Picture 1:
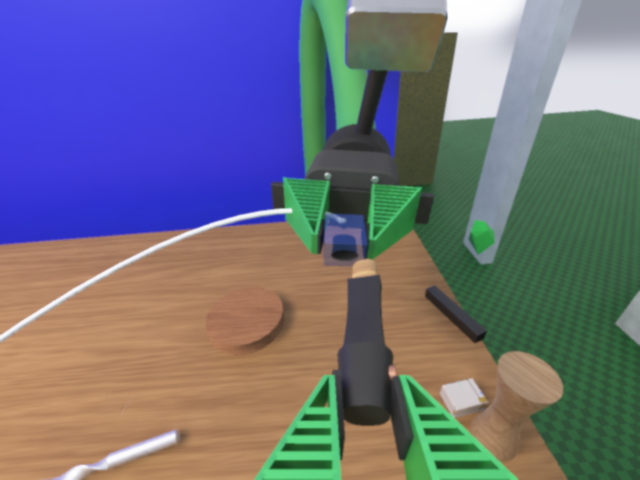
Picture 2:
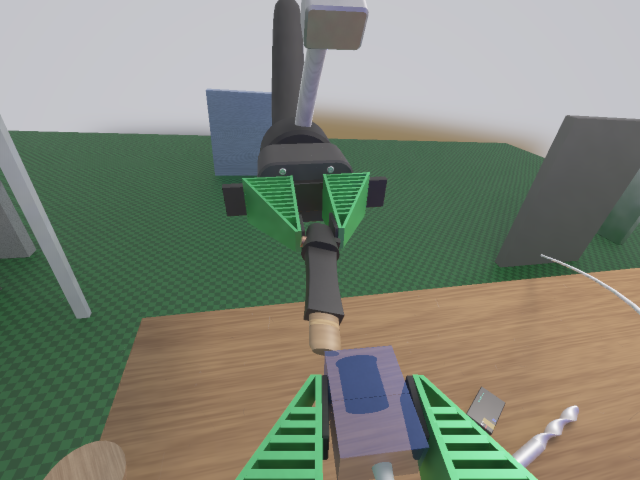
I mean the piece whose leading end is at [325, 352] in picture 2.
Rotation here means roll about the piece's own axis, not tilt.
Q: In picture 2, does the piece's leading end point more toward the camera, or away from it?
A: toward
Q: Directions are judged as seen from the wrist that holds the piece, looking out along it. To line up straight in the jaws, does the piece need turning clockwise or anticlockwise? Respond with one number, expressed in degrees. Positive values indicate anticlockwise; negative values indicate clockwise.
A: -15.9
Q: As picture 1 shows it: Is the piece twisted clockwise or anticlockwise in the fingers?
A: anticlockwise
